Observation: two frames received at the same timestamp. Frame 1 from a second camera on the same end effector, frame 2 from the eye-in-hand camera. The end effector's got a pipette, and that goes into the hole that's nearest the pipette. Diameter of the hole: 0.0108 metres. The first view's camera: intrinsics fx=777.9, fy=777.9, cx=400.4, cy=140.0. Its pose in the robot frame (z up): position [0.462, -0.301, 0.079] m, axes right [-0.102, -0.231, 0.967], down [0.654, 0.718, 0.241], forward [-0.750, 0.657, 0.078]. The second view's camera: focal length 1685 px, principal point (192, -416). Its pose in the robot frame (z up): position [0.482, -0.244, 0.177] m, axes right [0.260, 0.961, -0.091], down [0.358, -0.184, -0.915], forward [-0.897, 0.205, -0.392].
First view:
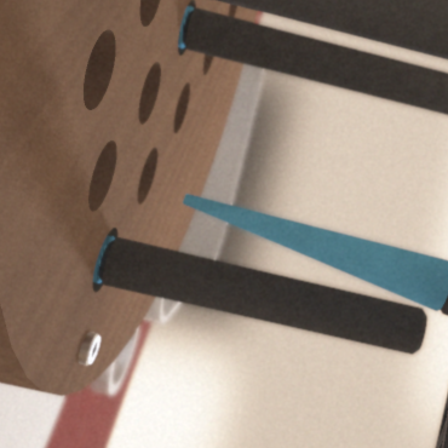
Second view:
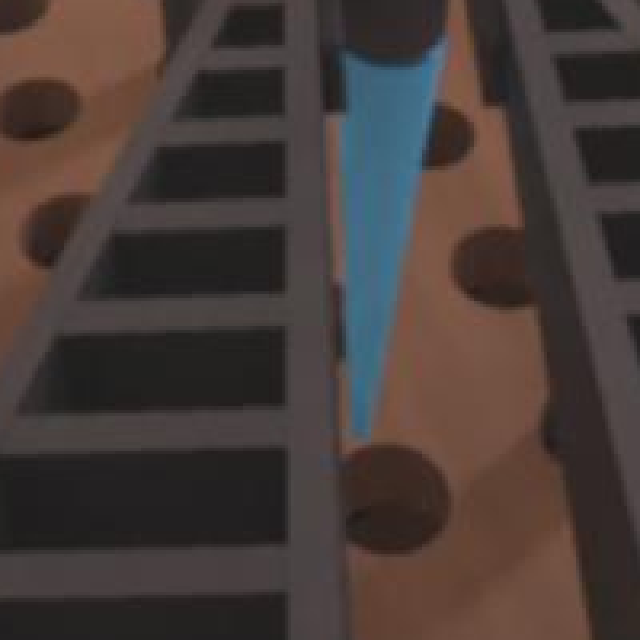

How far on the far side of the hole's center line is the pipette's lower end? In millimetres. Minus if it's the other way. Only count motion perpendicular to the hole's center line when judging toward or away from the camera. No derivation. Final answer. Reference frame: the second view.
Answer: -4.3
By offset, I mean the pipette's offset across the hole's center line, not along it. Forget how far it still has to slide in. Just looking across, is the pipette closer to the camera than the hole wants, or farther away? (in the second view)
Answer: closer
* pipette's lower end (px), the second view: (358, 431)
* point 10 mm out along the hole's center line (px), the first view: (170, 191)
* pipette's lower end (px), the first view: (184, 198)
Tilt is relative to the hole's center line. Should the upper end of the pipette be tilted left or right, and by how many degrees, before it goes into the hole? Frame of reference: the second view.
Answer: Left, 6 degrees
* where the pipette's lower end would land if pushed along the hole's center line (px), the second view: (366, 543)
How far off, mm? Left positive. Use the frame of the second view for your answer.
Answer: 2.0 mm
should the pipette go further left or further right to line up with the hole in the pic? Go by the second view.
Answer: further right
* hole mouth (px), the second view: (387, 497)
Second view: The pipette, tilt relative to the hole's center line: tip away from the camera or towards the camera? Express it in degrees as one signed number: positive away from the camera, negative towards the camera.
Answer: 0
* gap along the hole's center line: 13.0 mm
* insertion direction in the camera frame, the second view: [0.09, 0.92, 0.39]
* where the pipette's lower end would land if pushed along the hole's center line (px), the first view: (93, 176)
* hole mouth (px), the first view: (103, 175)
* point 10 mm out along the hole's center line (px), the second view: (382, 413)
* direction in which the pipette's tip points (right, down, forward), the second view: [-0.01, 0.92, 0.40]
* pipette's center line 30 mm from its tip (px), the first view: (382, 265)
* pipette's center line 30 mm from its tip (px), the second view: (380, 140)
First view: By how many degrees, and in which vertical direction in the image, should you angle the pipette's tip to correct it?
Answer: 5° down
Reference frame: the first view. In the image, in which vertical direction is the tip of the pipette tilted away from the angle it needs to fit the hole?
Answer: Up
